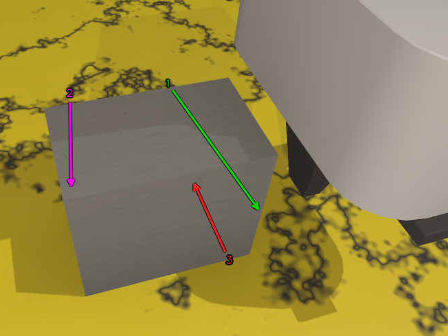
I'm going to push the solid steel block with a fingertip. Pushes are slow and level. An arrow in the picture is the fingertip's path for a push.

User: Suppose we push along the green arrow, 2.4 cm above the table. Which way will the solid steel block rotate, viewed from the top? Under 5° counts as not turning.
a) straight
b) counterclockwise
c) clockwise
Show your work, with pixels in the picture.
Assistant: The push goes from [173, 91] to [257, 208].
In the picture, it goes mostly down.
The center of mass is at [156, 188]. Projected to the push's height, it's at [156, 197].
The push's line passes right of the center of mass.
Pushing down, right of the center of mass, turns it clockwise.
Answer: c
